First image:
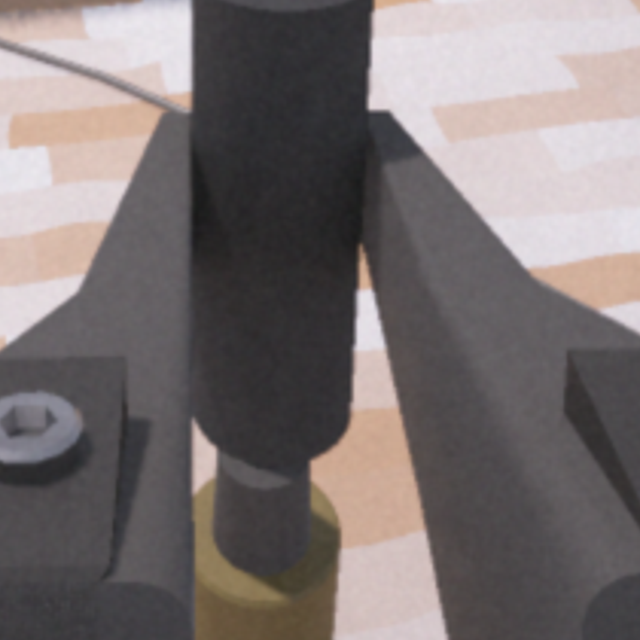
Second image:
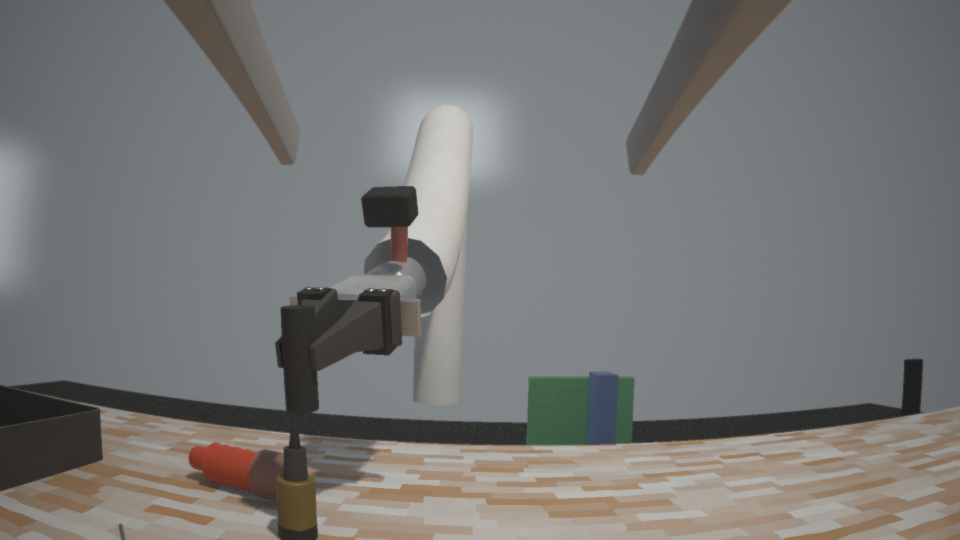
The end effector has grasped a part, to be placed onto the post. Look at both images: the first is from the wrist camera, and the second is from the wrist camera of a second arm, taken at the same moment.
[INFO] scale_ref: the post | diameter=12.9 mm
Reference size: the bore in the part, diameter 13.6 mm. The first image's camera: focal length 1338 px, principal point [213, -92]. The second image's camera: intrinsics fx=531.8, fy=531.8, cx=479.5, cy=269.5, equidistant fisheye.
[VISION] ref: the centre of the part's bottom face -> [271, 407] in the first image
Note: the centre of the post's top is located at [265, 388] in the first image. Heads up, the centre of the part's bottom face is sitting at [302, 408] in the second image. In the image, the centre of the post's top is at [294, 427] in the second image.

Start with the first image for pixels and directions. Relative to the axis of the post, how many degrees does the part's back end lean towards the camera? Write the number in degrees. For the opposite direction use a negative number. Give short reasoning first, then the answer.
Leading end at [271, 407]
30 mm back along its center line: [277, 176]
If it were straight, that would be at [278, 203]
The difference has a component of 28.8 px further from the camera
At about 6.9 px/mm, that's 28.8 / 6.9 = 4.2 mm
Its back end leans asin(4.2 / 30) = 8° that way, so its leading end points nearer to the camera
Answer: -8
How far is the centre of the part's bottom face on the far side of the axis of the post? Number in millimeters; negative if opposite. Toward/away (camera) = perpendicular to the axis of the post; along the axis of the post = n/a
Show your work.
The first image: leading end at [271, 407], post at [265, 388]
The second image: leading end at [302, 408], post at [294, 427]
Let g be the gap along the axis, d the offset away from the first image's camera, and s the offset to the right in the first image
s ≈ 0.8 mm
In the first image it looks -2.0 mm out along the axis: 0.64 g + 0.77 d = -2.0
In the second image it looks 9.8 mm out along the axis: 0.98 g - 0.17 d + 0.11 s = 9.8
Solving: g = 8.3 mm, d = -9.5 mm
Answer: -9.5
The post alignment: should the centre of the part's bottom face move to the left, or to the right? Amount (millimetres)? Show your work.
Leading end at [271, 407], post at [265, 388]
Gap along the axis ≈ 8.2 mm
Pushed straight on, it lands at [270, 456]
Its miss has a component of 6.8 px to the right
Scale that way ≈ 8.63 px/mm
Offset = 6.8 / 8.63 = 0.8 mm
Answer: 0.8 mm left
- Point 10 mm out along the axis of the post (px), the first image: [267, 329]
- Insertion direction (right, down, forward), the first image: [0.00, 0.86, 0.51]
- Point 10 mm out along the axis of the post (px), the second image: [294, 408]
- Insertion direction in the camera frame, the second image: [-0.03, 0.99, -0.10]
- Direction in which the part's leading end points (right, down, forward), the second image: [0.00, 1.00, 0.04]
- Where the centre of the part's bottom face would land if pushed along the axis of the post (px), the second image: [302, 424]
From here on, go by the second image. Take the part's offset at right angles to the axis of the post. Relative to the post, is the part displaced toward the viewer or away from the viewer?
Away from the viewer
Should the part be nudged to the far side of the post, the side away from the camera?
No
